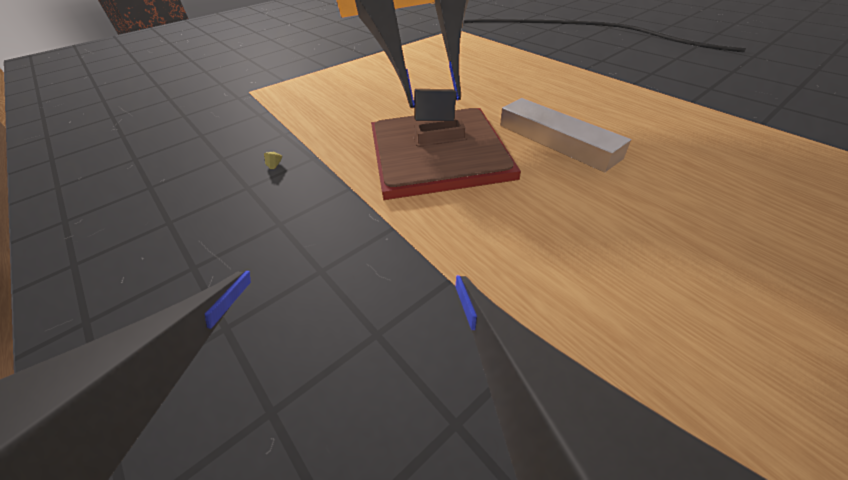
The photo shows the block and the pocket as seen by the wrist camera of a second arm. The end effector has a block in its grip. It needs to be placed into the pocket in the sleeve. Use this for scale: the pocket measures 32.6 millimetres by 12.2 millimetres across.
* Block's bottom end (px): (434, 119)
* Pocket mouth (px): (439, 125)
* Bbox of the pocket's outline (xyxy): [418, 119, 461, 132]
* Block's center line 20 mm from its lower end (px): (435, 92)
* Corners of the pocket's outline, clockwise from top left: (418, 124), (457, 119), (461, 126), (420, 132)
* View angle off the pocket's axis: 62°
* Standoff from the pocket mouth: 5.2 mm
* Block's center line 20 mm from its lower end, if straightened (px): (433, 94)
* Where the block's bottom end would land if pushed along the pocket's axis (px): (434, 126)

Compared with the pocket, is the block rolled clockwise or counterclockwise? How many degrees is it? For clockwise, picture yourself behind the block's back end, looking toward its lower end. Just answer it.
Clockwise, 2°

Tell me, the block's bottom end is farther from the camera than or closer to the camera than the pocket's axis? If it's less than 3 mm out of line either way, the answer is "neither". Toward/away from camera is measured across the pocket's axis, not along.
neither

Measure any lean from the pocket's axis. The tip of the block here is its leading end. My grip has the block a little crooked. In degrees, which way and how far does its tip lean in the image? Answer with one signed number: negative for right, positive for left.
4°

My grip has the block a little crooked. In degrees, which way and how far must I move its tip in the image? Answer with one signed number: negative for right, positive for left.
-4°

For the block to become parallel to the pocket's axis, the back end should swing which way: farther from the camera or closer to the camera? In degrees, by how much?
Closer, 16°
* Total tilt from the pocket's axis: 16°
